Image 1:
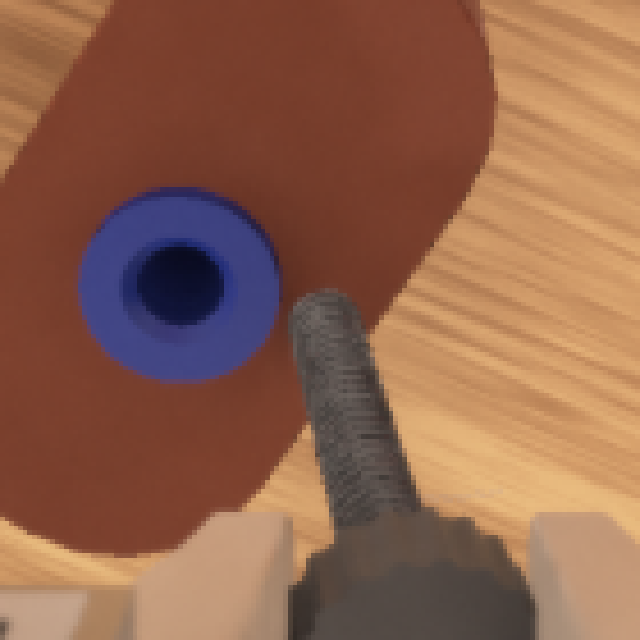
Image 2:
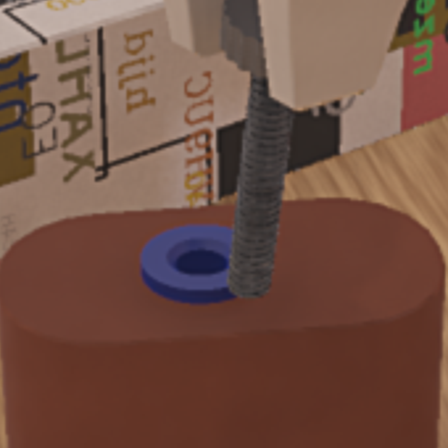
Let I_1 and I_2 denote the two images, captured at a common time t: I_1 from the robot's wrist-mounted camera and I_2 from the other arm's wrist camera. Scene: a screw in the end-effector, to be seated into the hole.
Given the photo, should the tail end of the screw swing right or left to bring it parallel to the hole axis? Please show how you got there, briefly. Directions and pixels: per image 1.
Tip at (323, 320)
30 mm back along its center line: (396, 585)
If it were straight, that would be at (291, 580)
The difference has a component of 104.1 px right
At about 20.34 px/mm, that's 104.1 / 20.34 = 5.1 mm
Its tail end leans asin(5.1 / 30) = 10° that way, so its tip points left
So: left
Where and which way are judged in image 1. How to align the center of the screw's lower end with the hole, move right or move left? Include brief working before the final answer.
Tip at (323, 320), hole at (178, 291)
Gap along the axis ≈ 1.7 mm
Pushed straight in, it lands at (325, 310)
Its miss has a component of 146.9 px right
Scale that way ≈ 14.71 px/mm
Offset = 146.9 / 14.71 = 10.0 mm
So: left
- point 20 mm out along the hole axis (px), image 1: (127, 436)
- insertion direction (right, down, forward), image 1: [0.00, -0.25, 0.97]
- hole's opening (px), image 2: (201, 256)
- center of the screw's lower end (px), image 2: (248, 285)
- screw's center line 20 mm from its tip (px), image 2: (266, 143)
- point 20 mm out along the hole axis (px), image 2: (198, 102)
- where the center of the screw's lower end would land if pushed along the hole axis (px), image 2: (248, 298)
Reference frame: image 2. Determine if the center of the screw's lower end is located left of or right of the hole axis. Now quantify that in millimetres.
right, 5.2 mm
